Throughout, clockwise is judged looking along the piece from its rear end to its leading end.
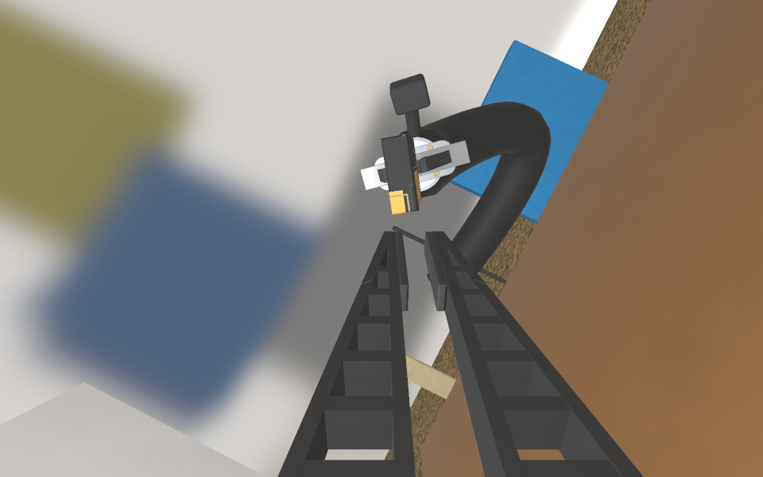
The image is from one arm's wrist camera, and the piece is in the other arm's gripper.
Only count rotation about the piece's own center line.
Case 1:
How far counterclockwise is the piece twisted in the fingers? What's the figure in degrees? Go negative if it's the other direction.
6
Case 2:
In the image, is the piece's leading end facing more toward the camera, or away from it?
toward
